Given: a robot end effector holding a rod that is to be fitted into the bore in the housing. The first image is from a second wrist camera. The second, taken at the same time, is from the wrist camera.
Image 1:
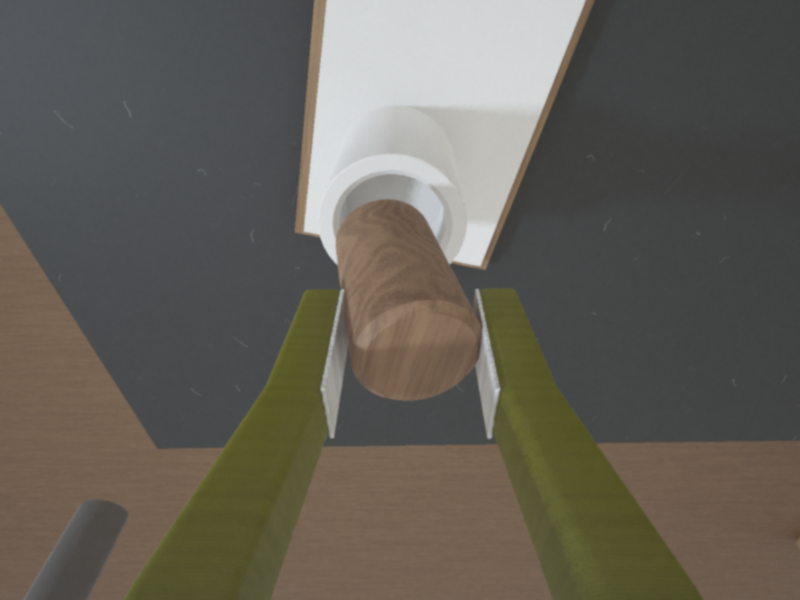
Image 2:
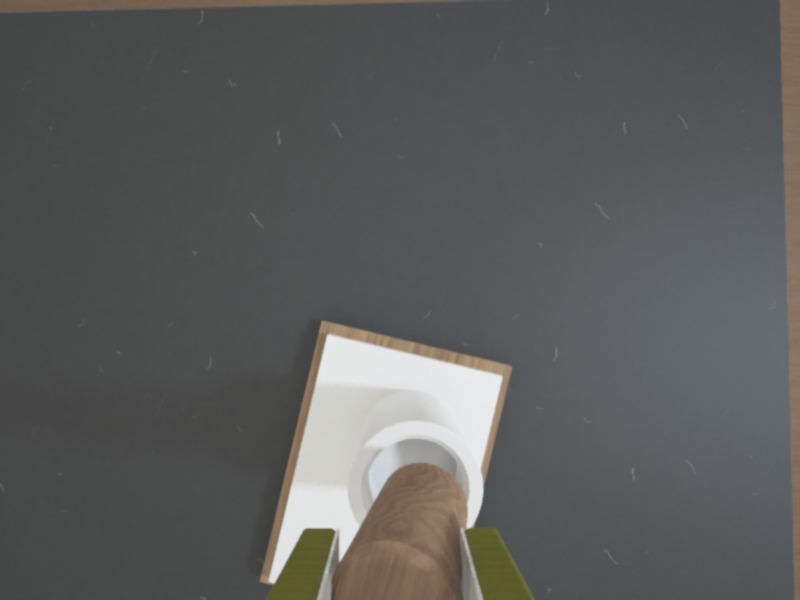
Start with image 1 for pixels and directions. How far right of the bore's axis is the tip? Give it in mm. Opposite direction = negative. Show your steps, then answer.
Tip at (383, 241), bore at (392, 228)
Gap along the axis ≈ 10.2 mm
Pushed straight in, it lands at (384, 225)
Its miss has a component of 8.0 px left
Scale that way ≈ 3.04 px/mm
Offset = 8.0 / 3.04 = 2.6 mm
Answer: -2.6
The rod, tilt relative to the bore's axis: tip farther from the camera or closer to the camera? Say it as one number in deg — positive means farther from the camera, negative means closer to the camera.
1
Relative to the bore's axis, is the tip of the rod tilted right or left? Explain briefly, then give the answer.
Tip at (383, 241)
50 mm back along its center line: (418, 352)
If it were straight, that would be at (373, 356)
The difference has a component of 44.5 px right
At about 4.51 px/mm, that's 44.5 / 4.51 = 9.9 mm
Its tail end leans asin(9.9 / 50) = 11° that way, so its tip points left
Answer: Left
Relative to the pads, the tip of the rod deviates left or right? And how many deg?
11° left
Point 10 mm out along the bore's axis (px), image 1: (391, 243)
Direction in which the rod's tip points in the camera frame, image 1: [-0.18, -0.59, 0.78]
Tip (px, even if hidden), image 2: (423, 504)
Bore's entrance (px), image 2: (415, 488)
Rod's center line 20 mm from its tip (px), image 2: (413, 535)
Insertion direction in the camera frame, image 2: [0.00, 0.00, 1.00]
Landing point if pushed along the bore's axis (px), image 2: (422, 491)
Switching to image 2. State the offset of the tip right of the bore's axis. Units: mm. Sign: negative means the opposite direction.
2.4
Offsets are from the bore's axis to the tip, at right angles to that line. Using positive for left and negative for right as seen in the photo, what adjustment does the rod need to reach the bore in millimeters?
+2.4 mm
